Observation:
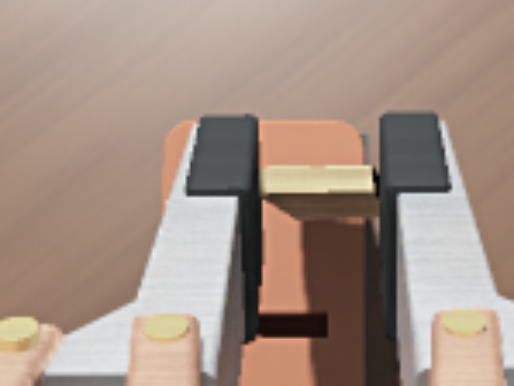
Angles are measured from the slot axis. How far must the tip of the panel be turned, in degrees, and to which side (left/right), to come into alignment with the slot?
6 degrees, left

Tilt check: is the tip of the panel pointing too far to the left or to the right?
right

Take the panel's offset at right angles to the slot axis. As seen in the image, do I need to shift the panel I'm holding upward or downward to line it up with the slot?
downward

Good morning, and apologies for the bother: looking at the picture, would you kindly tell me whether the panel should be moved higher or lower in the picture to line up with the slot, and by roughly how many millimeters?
Lower, by 19 mm

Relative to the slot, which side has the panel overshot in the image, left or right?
Right

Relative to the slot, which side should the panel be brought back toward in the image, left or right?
Left

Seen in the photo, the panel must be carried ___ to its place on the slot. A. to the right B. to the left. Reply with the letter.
B
